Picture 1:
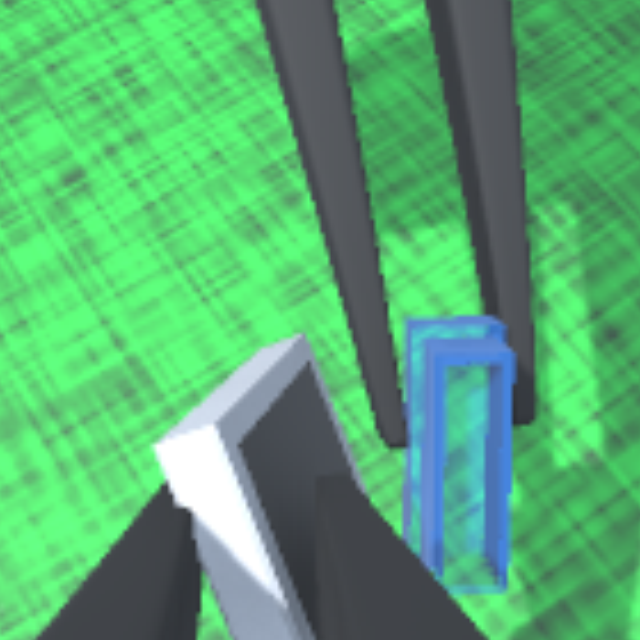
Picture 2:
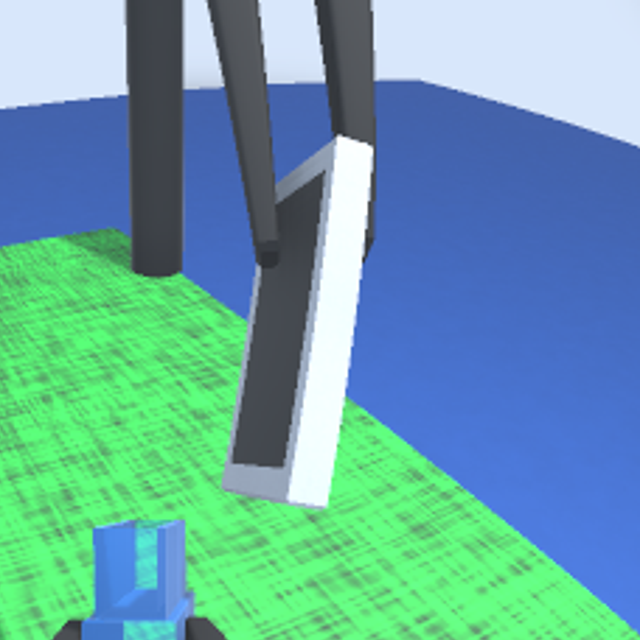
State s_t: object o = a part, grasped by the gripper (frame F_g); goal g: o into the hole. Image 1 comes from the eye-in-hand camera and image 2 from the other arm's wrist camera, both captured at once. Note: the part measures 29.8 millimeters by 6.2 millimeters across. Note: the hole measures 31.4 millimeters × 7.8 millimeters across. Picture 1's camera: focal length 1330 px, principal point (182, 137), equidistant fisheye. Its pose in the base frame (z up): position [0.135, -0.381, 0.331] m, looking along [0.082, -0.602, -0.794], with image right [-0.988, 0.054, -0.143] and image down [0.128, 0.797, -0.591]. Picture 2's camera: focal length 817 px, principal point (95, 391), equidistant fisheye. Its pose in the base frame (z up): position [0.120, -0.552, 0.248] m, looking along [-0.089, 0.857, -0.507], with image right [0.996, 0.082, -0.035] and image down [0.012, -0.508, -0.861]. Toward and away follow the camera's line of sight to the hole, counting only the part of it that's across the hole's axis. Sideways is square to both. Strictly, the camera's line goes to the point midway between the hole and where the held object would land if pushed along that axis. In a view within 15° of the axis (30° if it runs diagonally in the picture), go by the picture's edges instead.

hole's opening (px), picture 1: (472, 477)
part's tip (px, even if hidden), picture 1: (324, 444)
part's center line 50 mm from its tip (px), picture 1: (253, 566)
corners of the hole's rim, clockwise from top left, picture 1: (445, 365), (503, 363), (497, 584), (442, 586)
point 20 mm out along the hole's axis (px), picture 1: (498, 520)
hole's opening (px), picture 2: (144, 523)
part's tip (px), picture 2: (267, 500)
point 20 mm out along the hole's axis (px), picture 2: (143, 404)
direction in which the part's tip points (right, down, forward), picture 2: [-0.18, 0.98, -0.08]
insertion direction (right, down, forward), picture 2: [0.01, 0.99, -0.12]
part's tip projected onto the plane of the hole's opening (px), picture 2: (268, 523)
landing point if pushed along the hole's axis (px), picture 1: (323, 437)
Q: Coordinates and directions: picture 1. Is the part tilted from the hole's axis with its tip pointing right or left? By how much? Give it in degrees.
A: right, 9.8°
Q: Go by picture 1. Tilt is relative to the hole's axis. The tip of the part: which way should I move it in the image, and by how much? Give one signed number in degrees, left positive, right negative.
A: 9.8°
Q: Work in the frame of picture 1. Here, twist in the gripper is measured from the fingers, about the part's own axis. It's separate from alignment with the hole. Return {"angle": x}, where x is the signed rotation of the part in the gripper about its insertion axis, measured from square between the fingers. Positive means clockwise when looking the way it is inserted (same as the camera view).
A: {"angle": -20.8}
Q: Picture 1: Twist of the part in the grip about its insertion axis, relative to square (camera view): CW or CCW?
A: CCW
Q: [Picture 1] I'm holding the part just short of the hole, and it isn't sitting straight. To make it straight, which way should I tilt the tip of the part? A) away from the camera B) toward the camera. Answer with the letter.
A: B
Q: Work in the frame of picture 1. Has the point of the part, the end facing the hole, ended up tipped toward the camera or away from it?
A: Away from it
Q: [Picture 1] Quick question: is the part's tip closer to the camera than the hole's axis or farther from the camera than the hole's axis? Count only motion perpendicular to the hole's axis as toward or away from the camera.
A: closer
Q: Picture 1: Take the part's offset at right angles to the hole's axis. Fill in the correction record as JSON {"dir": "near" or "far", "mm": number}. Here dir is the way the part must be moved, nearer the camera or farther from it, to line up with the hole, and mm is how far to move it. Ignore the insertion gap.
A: {"dir": "far", "mm": 13.6}
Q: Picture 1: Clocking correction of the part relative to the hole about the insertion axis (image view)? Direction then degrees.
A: CW 20.9 deg
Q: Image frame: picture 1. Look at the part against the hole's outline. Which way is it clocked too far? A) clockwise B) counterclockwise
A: B
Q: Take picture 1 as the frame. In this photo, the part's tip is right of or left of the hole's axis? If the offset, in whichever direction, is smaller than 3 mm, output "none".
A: left
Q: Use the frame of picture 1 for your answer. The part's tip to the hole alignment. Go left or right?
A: right
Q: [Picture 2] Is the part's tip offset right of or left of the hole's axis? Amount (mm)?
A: right, 19.9 mm
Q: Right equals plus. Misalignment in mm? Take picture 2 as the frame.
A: 19.9 mm
